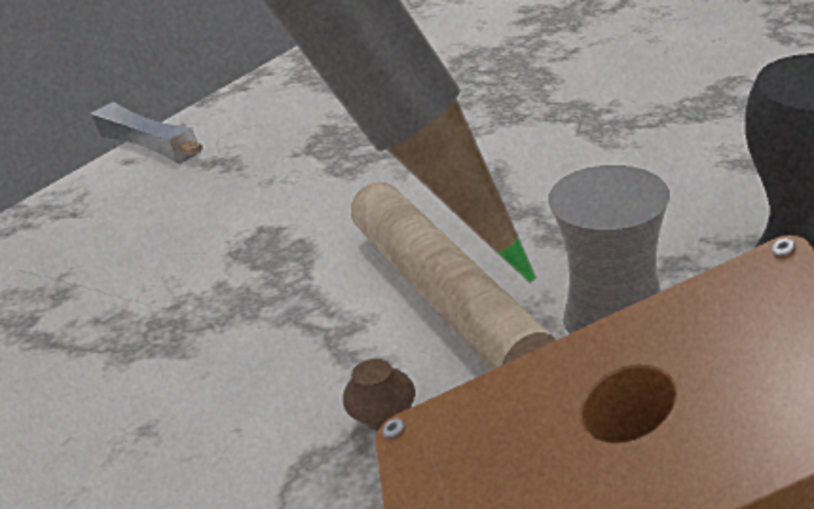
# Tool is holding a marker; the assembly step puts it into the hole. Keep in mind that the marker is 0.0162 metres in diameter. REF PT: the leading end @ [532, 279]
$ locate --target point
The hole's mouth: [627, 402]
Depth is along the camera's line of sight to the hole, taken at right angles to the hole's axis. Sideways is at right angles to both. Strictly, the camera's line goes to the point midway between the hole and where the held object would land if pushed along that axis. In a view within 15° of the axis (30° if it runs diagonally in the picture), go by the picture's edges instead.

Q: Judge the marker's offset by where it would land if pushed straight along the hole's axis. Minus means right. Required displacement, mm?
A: -5.4 mm
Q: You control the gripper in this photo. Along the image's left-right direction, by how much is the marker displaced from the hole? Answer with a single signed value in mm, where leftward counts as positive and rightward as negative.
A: +5.4 mm
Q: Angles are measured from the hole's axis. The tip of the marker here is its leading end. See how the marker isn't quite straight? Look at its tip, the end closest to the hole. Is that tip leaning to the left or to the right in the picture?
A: Right
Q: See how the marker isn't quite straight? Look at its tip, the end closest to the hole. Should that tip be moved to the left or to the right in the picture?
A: Left
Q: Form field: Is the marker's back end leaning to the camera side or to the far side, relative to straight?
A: The back end leans 14.5° to the far side.
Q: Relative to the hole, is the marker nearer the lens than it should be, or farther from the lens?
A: Nearer
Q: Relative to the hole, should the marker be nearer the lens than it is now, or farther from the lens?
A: Farther
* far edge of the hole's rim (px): [611, 373]
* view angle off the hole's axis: 45.1°
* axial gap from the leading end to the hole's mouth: 39.3 mm
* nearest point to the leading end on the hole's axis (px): [557, 260]
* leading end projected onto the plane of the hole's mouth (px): [607, 419]
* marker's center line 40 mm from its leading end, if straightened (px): [422, 72]
